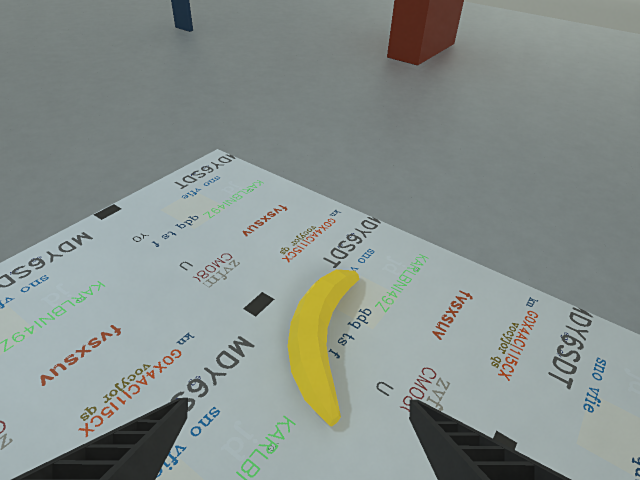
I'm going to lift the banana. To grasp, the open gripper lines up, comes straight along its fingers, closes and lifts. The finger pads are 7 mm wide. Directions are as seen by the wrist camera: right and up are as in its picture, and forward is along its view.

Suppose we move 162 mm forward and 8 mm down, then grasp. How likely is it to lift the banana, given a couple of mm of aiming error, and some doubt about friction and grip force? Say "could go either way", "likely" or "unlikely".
could go either way
